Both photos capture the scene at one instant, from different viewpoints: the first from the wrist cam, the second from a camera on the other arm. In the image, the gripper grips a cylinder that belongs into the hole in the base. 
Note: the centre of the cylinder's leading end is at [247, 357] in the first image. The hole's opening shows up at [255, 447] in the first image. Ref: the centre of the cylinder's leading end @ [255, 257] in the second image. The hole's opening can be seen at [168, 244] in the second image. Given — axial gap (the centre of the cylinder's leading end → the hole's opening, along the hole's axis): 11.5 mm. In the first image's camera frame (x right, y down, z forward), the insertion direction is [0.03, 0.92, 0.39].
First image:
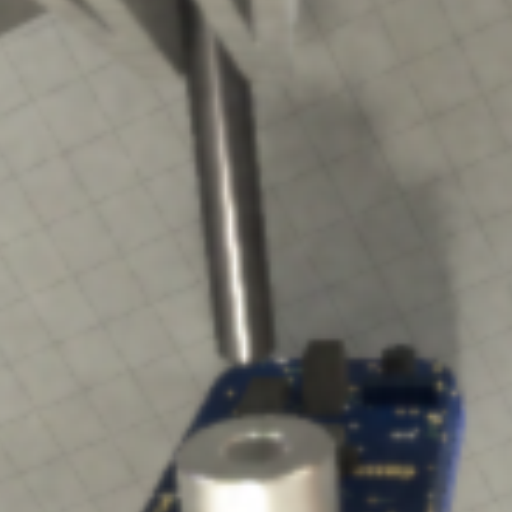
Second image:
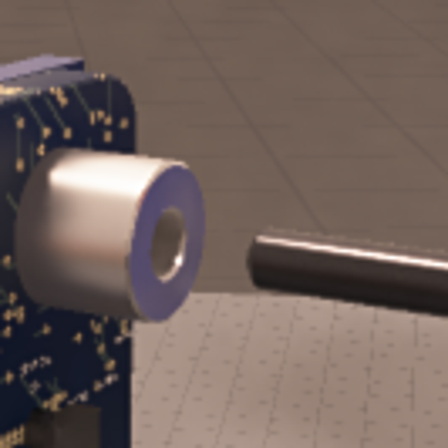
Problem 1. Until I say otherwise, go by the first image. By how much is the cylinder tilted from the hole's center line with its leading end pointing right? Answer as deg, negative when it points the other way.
0
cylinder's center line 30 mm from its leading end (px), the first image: [220, 98]
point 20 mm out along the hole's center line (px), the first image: [238, 287]
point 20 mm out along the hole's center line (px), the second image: [325, 267]
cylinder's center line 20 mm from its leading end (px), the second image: [420, 281]
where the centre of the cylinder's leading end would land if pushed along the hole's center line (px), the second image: [167, 244]
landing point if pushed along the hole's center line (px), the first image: [257, 447]
